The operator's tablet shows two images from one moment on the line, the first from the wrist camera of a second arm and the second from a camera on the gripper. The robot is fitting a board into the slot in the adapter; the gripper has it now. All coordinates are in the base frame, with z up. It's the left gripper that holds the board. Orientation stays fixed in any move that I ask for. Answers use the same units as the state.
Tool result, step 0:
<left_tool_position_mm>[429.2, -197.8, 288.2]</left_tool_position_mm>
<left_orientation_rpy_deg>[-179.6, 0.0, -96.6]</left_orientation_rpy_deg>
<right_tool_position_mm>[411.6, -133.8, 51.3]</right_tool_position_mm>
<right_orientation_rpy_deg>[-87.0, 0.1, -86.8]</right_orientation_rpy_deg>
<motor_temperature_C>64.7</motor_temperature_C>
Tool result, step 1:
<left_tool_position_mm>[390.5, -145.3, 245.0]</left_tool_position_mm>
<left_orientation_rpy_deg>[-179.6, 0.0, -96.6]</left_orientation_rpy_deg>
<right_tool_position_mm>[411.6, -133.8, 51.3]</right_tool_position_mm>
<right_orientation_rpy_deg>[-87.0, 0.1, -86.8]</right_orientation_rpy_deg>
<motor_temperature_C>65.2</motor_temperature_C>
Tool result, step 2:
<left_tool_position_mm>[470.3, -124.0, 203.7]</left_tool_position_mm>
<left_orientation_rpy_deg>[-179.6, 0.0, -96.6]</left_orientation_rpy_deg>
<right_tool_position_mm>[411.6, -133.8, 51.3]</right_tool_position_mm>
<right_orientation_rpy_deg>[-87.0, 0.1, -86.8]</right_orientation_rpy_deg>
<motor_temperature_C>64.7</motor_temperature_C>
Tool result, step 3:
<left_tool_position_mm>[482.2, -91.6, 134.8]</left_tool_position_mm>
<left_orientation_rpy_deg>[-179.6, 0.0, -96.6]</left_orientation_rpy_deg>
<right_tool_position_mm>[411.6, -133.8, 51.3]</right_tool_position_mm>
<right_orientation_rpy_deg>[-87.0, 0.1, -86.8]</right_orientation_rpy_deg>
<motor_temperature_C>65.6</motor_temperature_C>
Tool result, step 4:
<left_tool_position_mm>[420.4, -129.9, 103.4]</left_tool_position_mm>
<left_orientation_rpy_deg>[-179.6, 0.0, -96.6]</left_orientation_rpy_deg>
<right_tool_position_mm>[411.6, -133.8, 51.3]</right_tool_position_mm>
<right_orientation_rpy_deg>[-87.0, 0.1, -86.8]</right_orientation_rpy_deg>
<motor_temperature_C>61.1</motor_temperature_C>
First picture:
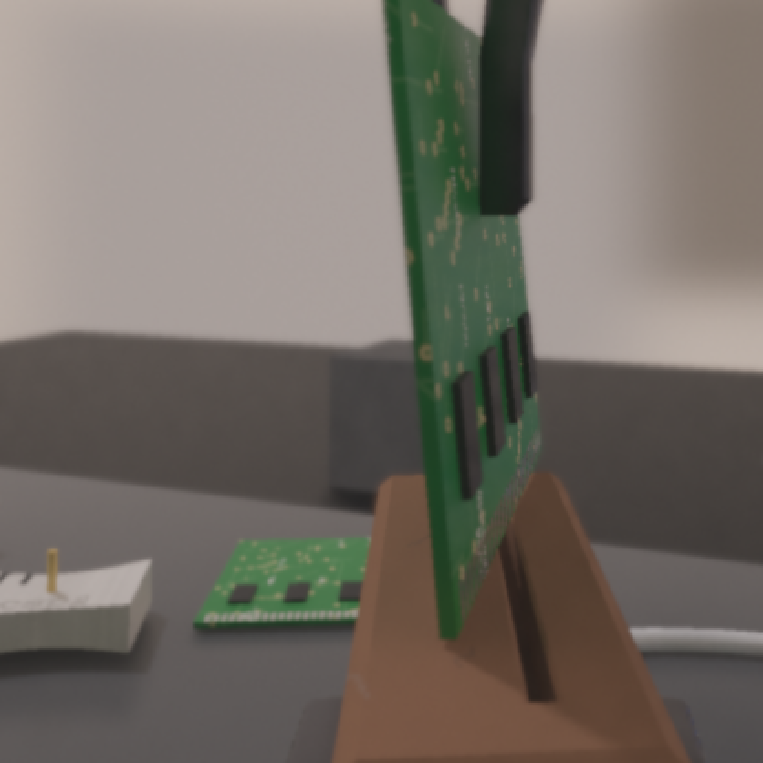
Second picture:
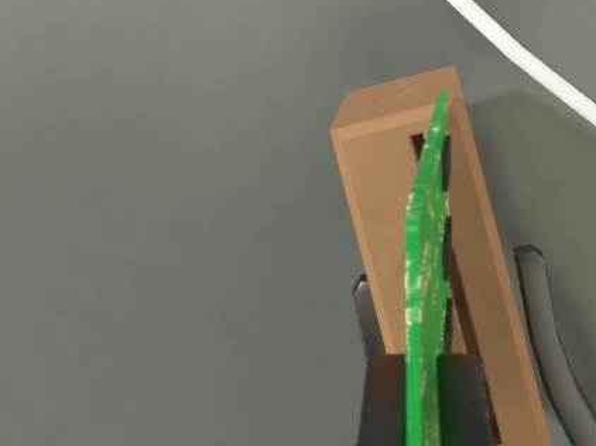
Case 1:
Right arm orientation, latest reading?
[-87.0, 0.1, -86.8]

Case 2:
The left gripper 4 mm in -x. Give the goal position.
[416.4, -129.9, 103.4]
